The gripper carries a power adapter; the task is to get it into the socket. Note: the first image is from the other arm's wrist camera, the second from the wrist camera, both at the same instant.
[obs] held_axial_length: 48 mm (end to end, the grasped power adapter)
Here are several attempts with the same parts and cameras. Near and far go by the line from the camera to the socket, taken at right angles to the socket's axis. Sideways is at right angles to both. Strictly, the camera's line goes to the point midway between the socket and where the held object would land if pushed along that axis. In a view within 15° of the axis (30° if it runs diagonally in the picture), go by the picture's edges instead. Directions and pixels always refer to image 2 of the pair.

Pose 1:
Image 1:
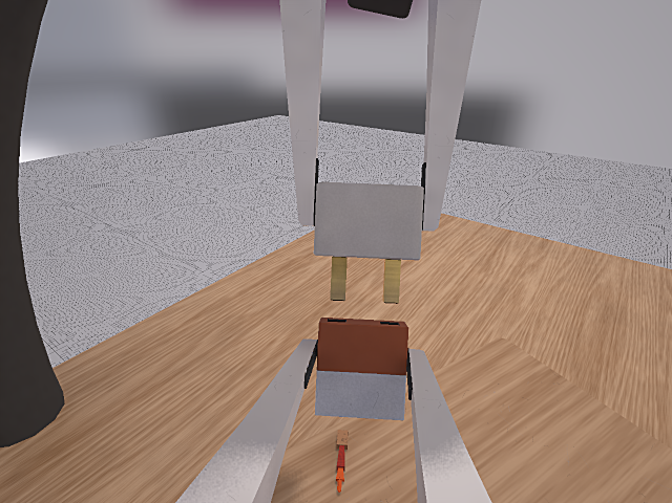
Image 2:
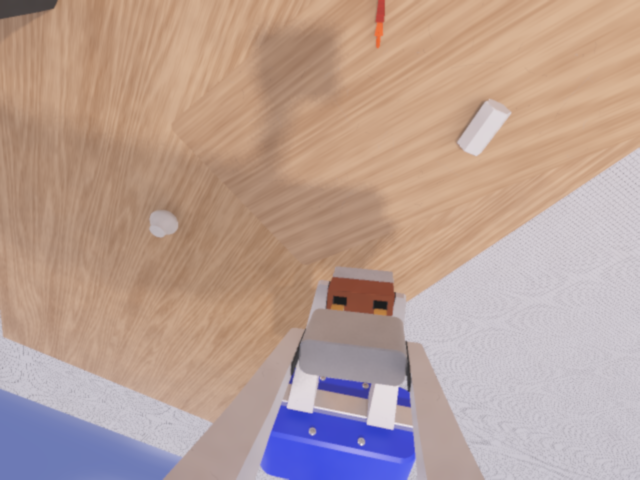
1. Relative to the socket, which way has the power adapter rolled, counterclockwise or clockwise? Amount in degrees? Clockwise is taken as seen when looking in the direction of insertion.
0 deg

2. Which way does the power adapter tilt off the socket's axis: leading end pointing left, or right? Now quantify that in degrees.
0 deg

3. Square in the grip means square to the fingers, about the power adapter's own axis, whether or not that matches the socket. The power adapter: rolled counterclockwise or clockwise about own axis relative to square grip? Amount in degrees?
0 deg

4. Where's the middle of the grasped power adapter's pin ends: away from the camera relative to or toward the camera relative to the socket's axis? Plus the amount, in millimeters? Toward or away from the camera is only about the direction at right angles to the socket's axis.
0.0 mm

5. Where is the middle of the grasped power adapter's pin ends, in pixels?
[358, 310]

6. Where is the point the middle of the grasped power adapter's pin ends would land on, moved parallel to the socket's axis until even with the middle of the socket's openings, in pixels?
[359, 303]

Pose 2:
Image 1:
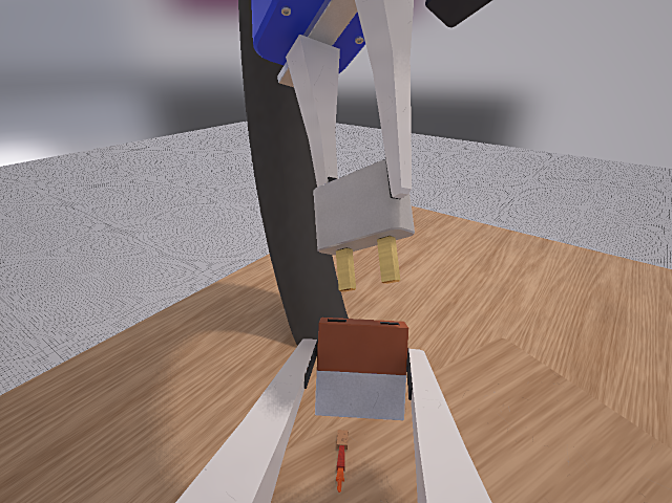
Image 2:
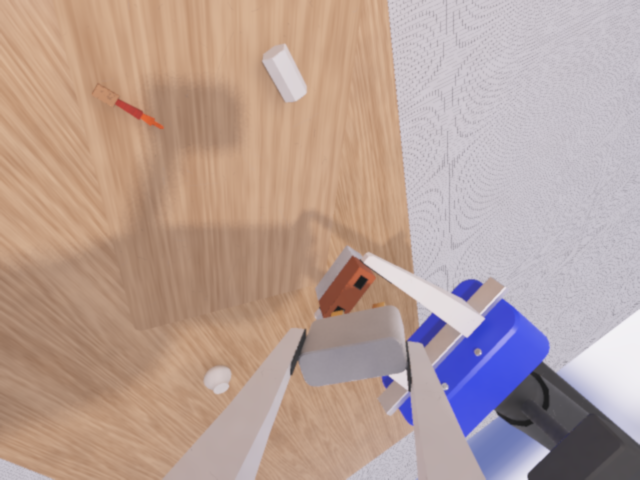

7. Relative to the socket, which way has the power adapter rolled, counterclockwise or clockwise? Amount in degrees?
Clockwise, 38 deg

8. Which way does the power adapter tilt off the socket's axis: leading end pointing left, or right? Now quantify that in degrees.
Right, 14 deg

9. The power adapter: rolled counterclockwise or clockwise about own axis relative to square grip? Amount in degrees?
Counterclockwise, 19 deg

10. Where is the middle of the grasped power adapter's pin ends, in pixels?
[358, 310]

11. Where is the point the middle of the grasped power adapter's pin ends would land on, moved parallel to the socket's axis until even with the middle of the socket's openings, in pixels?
[352, 297]
